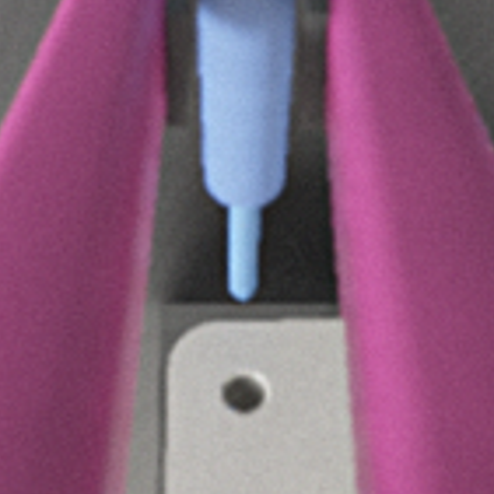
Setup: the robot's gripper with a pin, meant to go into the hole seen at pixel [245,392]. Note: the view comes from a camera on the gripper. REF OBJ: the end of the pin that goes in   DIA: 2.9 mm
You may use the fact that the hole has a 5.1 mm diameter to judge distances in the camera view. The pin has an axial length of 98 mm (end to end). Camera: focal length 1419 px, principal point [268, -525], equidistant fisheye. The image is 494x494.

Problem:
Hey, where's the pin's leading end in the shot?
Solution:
[242, 298]
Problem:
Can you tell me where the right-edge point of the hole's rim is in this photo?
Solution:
[266, 392]
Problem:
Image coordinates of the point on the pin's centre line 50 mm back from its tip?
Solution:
[245, 124]
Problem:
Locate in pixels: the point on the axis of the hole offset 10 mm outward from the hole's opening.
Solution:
[245, 369]
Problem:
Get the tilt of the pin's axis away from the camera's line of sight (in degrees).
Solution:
20°
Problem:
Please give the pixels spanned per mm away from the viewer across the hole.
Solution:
7.5
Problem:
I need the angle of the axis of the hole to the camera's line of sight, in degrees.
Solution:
16°
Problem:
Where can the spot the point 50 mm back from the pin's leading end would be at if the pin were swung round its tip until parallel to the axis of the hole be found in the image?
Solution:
[245, 124]
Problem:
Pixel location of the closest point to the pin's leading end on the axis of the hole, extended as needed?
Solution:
[245, 392]
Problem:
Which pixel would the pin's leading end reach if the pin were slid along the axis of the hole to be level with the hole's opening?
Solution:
[242, 298]
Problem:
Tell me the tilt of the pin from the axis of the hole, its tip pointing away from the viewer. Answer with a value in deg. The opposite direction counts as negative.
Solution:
0
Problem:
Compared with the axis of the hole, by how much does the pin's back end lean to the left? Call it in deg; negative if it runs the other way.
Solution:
0
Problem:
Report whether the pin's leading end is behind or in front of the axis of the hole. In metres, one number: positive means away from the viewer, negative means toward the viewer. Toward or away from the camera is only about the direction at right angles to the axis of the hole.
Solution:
0.0128
